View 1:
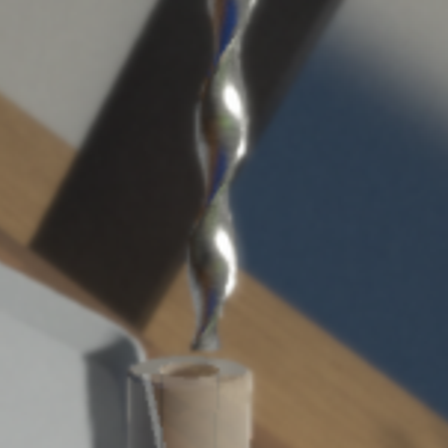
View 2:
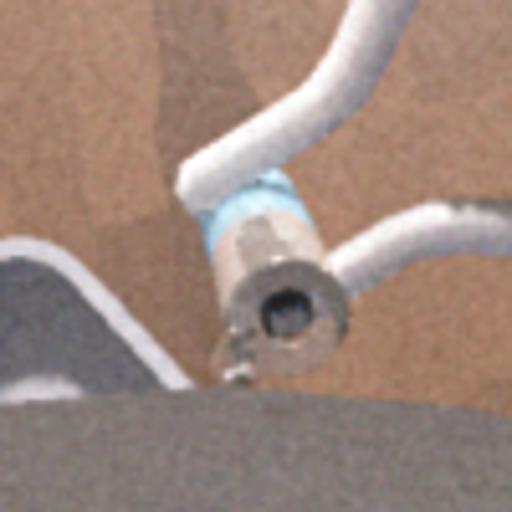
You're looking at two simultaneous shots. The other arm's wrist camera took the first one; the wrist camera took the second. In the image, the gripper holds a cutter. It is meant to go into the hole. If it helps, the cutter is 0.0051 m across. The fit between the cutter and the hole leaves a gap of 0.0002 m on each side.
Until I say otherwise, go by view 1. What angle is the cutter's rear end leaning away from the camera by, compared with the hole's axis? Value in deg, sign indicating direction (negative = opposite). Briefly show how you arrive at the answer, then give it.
If it were straight, the cutter would be seen about 77° from end-on
It's seen about 80° from end-on
Its rear end leans 80 - 77 = 3° away from the camera, so its leading end points toward the camera
Answer: 3
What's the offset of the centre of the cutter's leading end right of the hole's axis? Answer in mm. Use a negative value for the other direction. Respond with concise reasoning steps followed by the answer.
Leading end at [204, 349], hole at [189, 369]
Gap along the axis ≈ 0.8 mm
Pushed straight in, it lands at [204, 356]
Its miss has a component of 14.9 px right
Scale that way ≈ 9.96 px/mm
Offset = 14.9 / 9.96 = 1.5 mm
Answer: 1.5
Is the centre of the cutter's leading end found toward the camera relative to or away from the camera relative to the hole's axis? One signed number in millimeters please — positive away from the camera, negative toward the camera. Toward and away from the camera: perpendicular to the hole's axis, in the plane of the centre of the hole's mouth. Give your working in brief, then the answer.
View 1: leading end at [204, 349], hole at [189, 369]
View 2: leading end at [233, 338], hole at [288, 317]
Let g be the gap along the axis, d the offset away from view 1's camera, and s the offset to the right in view 1
s ≈ 1.5 mm
In view 1 it looks 2.1 mm out along the axis: 0.97 g + 0.25 d = 2.1
In view 2 it looks -5.7 mm across the axis (right is positive): -0.98 d - 0.22 s = -5.7
Solving: g = 0.8 mm, d = 5.5 mm
Answer: 5.5
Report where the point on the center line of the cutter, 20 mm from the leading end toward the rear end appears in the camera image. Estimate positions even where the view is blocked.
[220, 141]
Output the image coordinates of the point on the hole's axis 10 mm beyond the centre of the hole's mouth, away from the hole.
[190, 265]
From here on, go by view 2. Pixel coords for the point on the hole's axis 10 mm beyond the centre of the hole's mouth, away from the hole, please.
[300, 349]
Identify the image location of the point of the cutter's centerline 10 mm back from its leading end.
[232, 369]
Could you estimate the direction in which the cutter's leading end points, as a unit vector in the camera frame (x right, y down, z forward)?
[-0.04, -0.38, 0.93]
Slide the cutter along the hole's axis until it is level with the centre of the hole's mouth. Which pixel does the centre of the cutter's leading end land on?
[232, 335]
